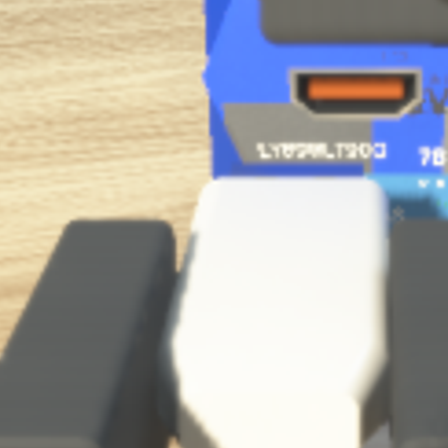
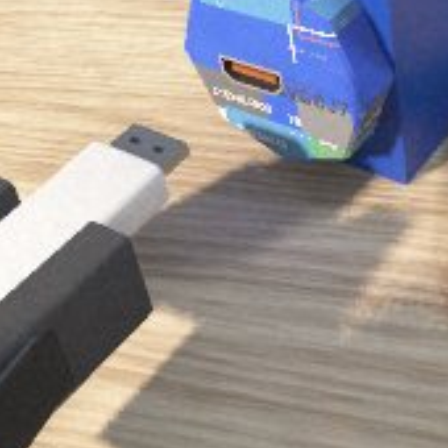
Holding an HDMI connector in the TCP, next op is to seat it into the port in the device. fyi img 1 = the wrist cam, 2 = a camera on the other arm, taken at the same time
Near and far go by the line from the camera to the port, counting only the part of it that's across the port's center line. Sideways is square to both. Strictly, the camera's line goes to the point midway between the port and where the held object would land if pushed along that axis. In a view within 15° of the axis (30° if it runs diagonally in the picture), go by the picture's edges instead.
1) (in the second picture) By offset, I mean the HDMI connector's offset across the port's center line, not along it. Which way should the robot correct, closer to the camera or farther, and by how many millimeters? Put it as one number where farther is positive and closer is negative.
-7 mm
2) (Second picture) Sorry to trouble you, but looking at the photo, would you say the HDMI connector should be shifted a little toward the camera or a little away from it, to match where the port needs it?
toward
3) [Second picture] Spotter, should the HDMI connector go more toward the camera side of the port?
Yes
